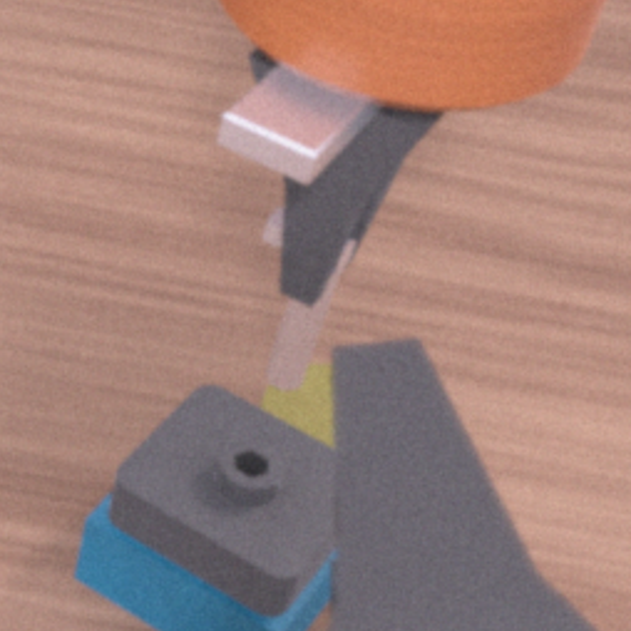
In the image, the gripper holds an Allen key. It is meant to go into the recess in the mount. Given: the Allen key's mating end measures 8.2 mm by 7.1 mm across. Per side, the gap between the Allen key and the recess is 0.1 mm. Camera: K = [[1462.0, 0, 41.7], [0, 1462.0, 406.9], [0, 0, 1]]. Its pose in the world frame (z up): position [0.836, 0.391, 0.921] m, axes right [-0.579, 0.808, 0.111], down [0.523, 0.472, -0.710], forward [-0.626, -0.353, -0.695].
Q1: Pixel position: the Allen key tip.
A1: (282, 380)
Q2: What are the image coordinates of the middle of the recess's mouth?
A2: (251, 464)
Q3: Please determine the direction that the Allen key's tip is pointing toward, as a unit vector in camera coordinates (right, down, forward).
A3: [-0.14, 0.74, 0.66]
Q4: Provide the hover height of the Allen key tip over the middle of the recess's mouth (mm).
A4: 22.4 mm
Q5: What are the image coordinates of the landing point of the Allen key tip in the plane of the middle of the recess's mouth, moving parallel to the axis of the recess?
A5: (259, 454)
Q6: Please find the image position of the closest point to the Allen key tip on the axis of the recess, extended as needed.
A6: (274, 389)
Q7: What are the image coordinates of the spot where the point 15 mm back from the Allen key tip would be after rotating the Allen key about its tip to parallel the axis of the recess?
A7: (299, 326)
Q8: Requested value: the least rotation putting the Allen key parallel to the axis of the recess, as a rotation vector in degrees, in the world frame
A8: [0, 3, 0]
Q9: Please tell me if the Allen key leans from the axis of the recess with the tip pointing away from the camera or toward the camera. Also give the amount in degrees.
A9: Toward, 3°
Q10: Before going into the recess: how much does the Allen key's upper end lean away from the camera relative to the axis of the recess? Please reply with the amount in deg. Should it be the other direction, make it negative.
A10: 3
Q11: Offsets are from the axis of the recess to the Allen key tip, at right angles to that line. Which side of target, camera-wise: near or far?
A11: Far.
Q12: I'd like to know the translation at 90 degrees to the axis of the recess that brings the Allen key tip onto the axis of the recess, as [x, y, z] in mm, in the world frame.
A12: [3.7, 0.1, 0.0]
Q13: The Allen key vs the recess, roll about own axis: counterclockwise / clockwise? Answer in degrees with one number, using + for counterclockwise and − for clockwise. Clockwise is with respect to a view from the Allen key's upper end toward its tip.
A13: 2
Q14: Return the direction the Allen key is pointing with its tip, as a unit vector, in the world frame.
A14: [0.05, 0.00, -1.00]
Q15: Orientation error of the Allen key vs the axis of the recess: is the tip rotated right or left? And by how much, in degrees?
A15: Left, 1°
